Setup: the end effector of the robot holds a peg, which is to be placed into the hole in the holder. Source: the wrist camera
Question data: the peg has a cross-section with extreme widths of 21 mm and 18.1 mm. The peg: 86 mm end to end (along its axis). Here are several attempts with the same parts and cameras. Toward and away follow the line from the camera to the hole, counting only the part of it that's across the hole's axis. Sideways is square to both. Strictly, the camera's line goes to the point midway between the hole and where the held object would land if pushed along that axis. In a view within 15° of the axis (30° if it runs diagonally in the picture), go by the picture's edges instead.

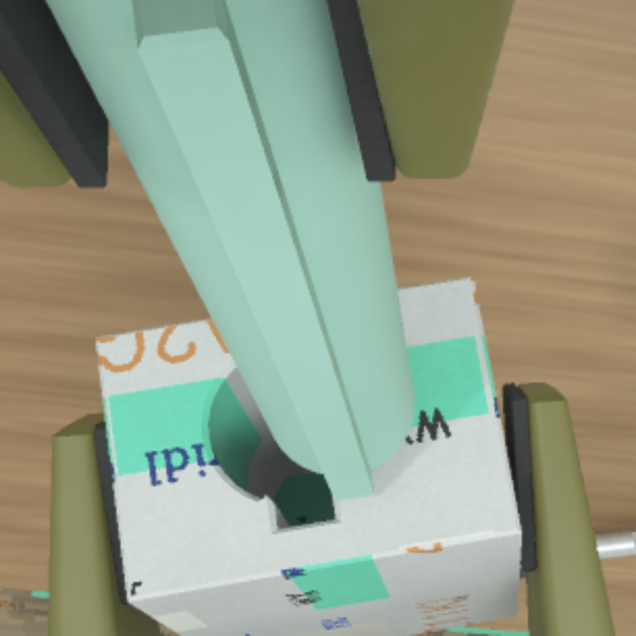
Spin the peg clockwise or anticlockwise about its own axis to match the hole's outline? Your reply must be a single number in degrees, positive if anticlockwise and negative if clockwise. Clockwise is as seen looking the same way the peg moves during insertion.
1
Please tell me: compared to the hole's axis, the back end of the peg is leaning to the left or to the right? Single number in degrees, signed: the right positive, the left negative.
1

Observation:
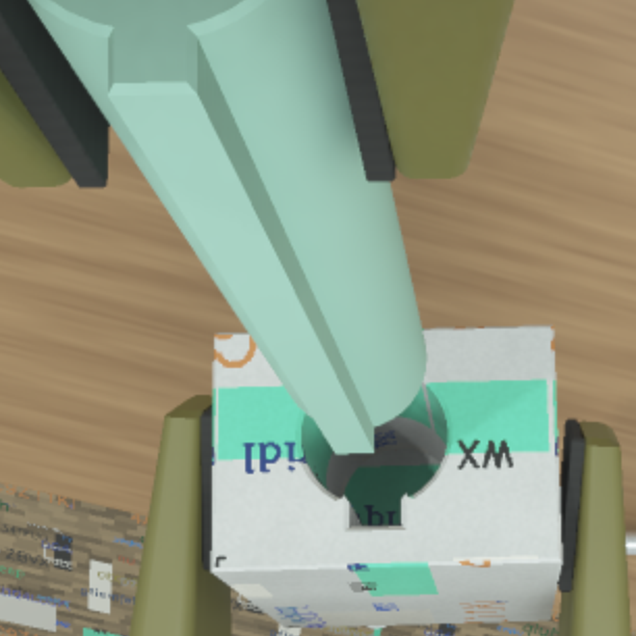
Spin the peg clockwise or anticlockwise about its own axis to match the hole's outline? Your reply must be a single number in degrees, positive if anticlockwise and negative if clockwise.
0
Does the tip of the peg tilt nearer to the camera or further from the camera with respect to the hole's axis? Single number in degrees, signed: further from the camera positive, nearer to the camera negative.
3

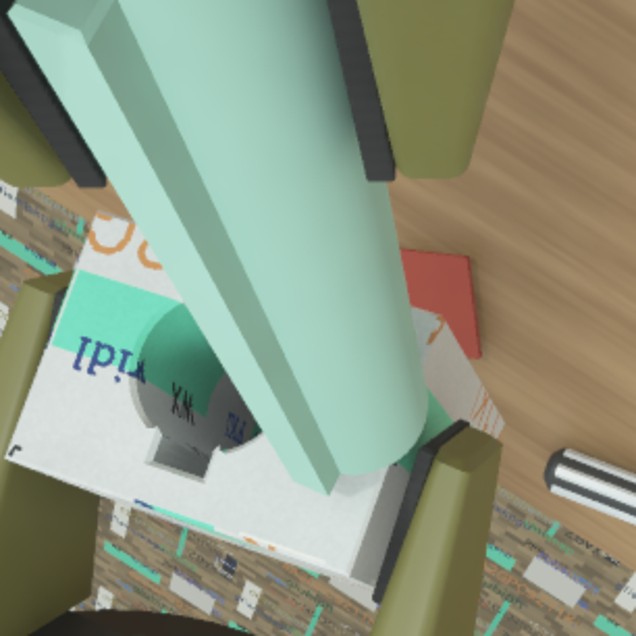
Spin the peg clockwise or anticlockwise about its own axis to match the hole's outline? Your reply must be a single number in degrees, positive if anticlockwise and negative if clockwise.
5
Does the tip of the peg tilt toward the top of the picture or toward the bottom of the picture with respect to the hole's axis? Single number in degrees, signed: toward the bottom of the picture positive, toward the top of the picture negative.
6
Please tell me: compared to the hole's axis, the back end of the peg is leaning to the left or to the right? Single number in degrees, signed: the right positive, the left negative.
7

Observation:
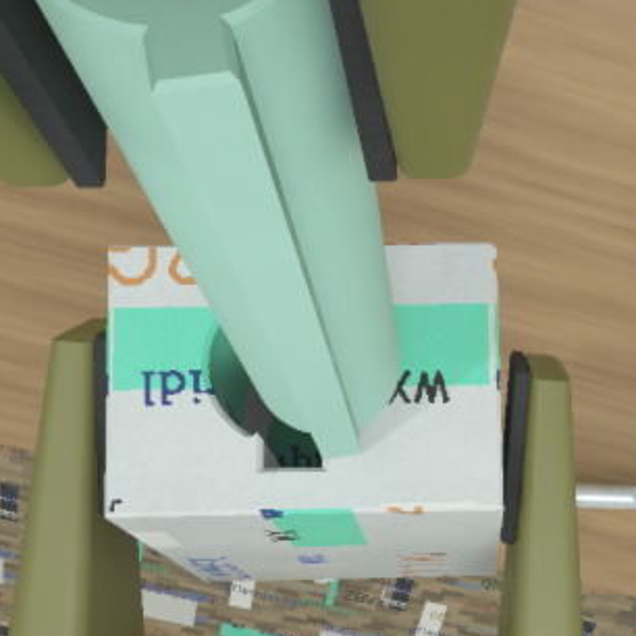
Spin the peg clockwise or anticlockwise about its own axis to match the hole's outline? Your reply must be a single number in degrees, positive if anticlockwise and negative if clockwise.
-9
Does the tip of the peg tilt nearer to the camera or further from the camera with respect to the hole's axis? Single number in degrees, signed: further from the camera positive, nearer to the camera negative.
1
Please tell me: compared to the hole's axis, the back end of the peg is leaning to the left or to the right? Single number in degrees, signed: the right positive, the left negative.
0

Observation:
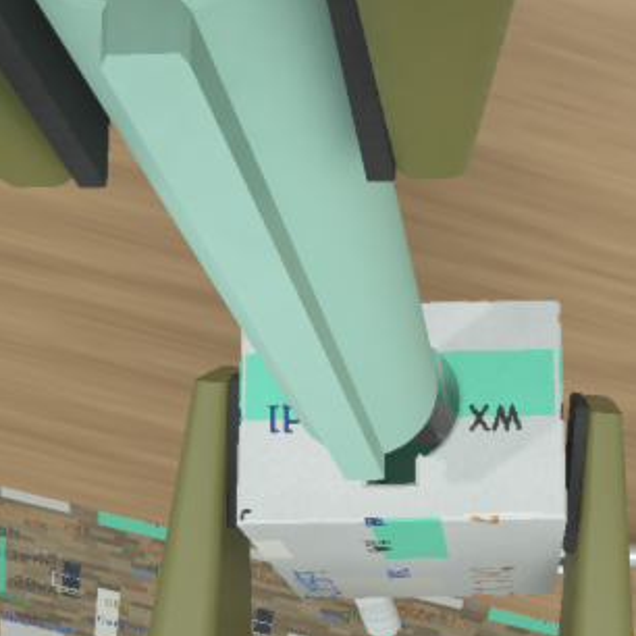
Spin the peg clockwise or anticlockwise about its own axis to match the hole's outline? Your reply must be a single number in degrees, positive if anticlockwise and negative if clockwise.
-1
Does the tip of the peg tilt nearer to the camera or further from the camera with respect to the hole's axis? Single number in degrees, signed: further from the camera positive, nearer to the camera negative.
2
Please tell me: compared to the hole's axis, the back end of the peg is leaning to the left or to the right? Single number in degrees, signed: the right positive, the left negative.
-1

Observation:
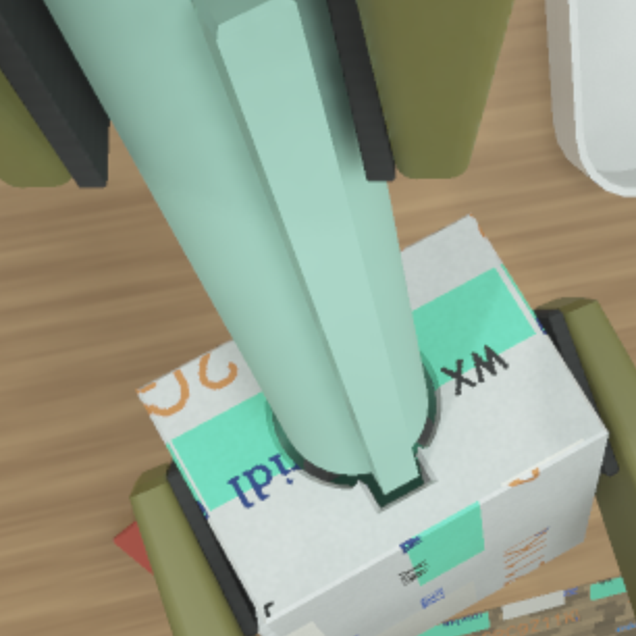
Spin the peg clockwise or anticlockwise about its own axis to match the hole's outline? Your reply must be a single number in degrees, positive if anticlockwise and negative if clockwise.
0
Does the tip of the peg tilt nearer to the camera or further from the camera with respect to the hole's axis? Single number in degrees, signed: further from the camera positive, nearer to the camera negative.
0
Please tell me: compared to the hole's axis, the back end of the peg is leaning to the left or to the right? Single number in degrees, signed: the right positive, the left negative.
0
